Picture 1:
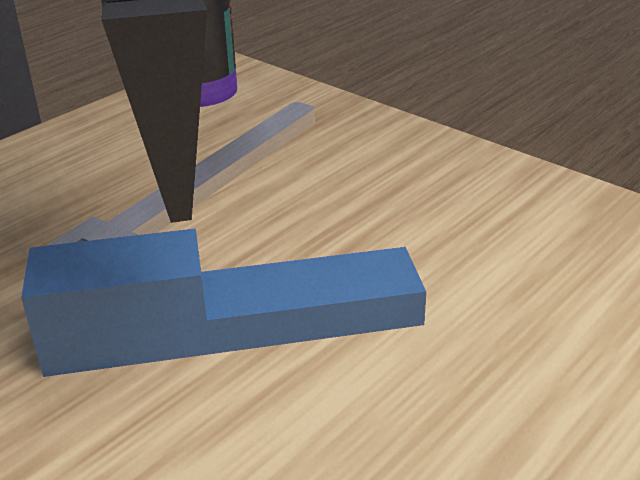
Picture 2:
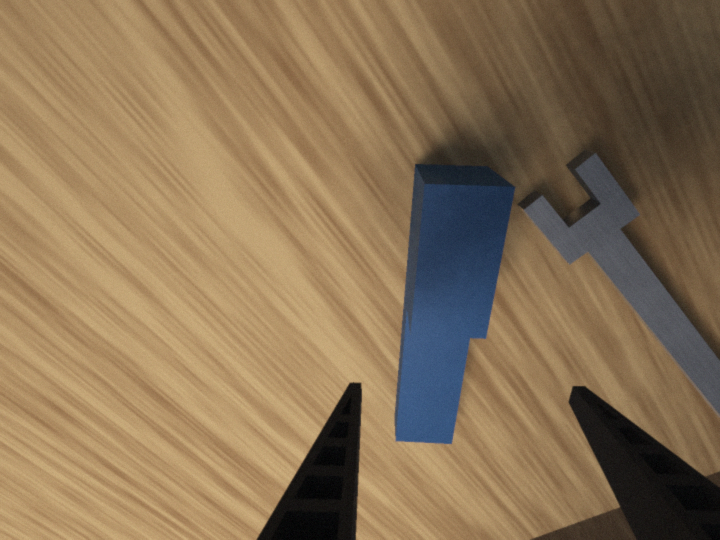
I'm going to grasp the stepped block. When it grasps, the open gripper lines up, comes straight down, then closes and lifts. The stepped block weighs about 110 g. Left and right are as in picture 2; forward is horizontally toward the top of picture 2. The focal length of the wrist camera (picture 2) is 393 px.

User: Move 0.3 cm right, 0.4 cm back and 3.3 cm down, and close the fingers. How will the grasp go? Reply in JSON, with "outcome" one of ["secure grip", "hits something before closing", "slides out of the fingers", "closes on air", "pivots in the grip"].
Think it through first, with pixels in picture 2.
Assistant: Open fingertips: (372, 341) and (538, 343)
Their height above the table: 4.3 cm
Way in: clear.
Between the pads: nothing. They close 0.5 cm short of it.
Answer: {"outcome": "closes on air"}
